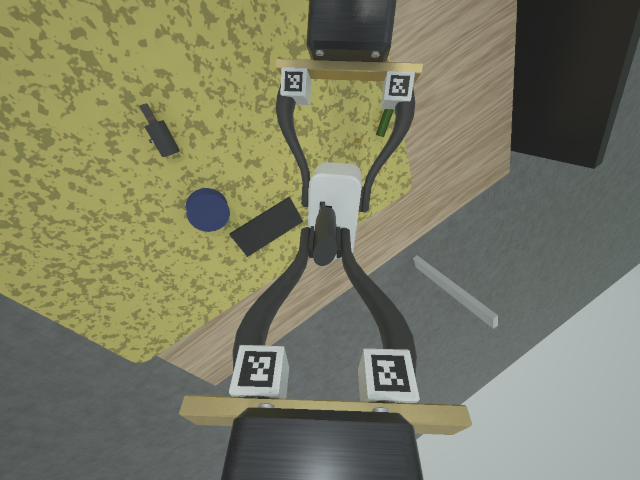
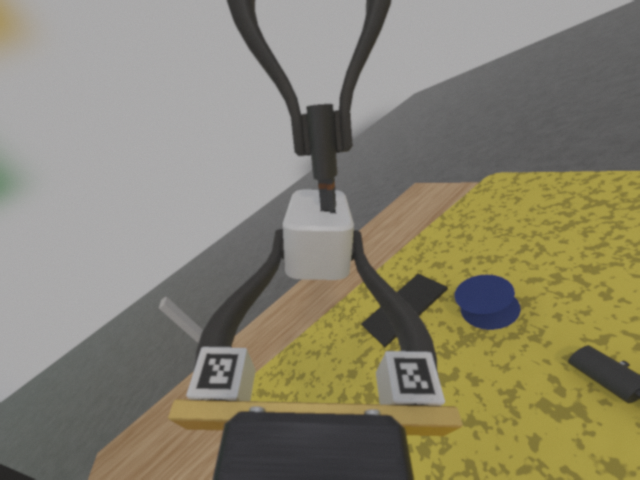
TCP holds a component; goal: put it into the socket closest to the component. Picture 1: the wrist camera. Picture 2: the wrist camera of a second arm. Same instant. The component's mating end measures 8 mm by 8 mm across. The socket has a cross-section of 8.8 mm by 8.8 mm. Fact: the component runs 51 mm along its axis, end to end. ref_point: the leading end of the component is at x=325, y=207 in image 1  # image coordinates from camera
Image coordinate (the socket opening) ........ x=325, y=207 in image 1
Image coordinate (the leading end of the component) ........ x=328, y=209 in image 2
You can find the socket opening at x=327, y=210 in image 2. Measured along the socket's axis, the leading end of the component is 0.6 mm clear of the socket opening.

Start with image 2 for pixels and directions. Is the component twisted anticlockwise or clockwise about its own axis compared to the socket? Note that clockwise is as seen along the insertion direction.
clockwise

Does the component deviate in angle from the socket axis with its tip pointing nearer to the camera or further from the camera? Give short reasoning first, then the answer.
If it were straight, the component would be seen about 70° from end-on
It's seen about 73° from end-on
Its back end leans 73 - 70 = 3° further from the camera, so its tip points nearer to the camera
=> nearer

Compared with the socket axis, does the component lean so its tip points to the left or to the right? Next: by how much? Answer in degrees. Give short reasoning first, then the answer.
Tip at x=328, y=209
50 mm back along its center line: x=320, y=107
If it were straight, that would be at x=331, y=106
The difference has a component of 11.8 px to the left
At about 2.15 px/mm, that's 11.8 / 2.15 = 5.5 mm
Its back end leans asin(5.5 / 50) = 6° that way, so its tip points to the right
=> right, 6°

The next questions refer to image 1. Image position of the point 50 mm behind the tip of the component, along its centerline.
x=325, y=251

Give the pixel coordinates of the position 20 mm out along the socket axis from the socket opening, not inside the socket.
x=322, y=220

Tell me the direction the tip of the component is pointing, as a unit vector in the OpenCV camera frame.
[0.04, -0.57, 0.82]

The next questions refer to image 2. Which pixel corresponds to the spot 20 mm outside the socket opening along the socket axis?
x=329, y=173

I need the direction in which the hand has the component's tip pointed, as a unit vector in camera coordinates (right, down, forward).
[0.09, 0.91, 0.40]

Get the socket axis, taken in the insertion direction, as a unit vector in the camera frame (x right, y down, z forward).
[-0.01, 0.90, 0.44]

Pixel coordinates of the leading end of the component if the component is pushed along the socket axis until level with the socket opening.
x=328, y=210

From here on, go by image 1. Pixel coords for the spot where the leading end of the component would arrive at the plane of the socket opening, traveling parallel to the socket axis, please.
x=325, y=207
